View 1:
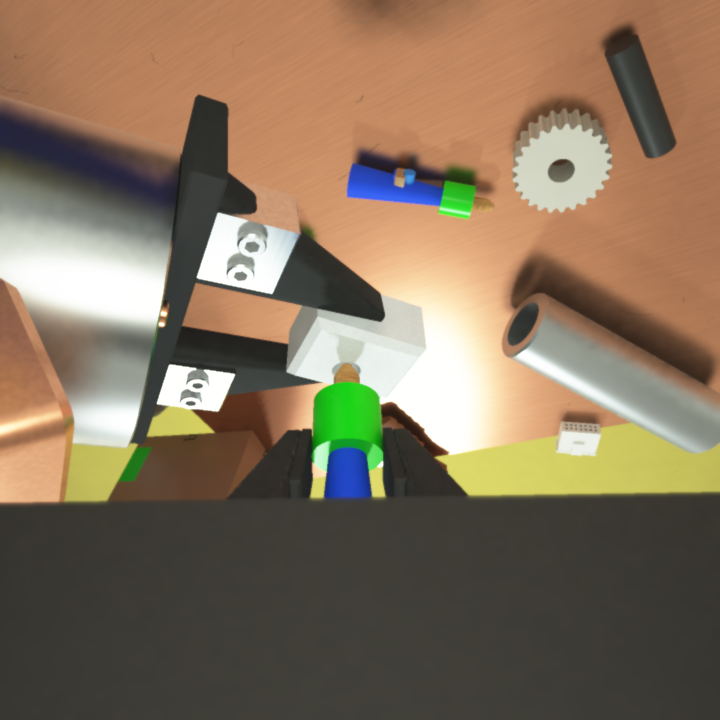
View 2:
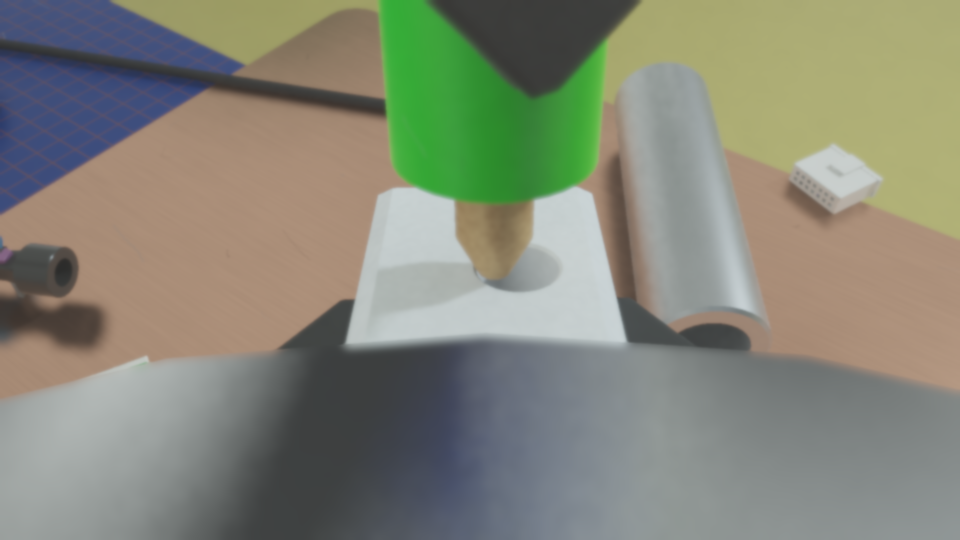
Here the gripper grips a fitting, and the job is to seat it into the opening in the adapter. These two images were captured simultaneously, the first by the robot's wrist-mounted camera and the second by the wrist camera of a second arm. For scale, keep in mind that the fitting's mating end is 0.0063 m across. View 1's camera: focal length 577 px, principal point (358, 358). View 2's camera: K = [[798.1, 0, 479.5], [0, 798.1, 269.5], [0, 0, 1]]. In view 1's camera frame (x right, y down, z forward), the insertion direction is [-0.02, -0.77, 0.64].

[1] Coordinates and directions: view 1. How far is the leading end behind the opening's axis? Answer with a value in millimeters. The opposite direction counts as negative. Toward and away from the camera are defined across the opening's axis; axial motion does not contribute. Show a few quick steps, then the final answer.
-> View 1: leading end at (346, 366), opening at (346, 371)
View 2: leading end at (494, 270), opening at (517, 265)
Let g be the gap along the axis, d the offset away from view 1's camera, and s the offset to the right in view 1
s ≈ 0.0 mm
In view 1 it looks -1.2 mm out along the axis: 0.78 g + 0.63 d = -1.2
In view 2 it looks -1.9 mm across the axis (right is positive): 0.89 d - 0.45 s = -1.9
Solving: g = 0.2 mm, d = -2.1 mm
Answer: -2.1

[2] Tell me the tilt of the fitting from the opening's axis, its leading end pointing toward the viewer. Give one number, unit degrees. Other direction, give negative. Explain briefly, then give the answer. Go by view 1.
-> Leading end at (346, 366)
30 mm back along its center line: (347, 477)
If it were straight, that would be at (347, 477)
The difference has a component of 0.0 px toward the viewer
At about 2.32 px/mm, that's 0.0 / 2.32 = 0.0 mm
Its rear end leans asin(0.0 / 30) = 0° that way
Answer: 0

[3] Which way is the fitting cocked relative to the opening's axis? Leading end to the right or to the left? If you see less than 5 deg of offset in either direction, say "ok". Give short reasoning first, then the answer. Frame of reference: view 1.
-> Leading end at (346, 366)
30 mm back along its center line: (347, 477)
If it were straight, that would be at (347, 477)
The difference has a component of 0.0 px to the left
At about 4.78 px/mm, that's 0.0 / 4.78 = 0.0 mm
Its rear end leans asin(0.0 / 30) = 0° that way
Answer: ok
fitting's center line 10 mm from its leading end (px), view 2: (494, 161)
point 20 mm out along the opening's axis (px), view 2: (522, 27)
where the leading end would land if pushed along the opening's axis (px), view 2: (494, 271)
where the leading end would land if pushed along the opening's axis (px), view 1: (346, 366)
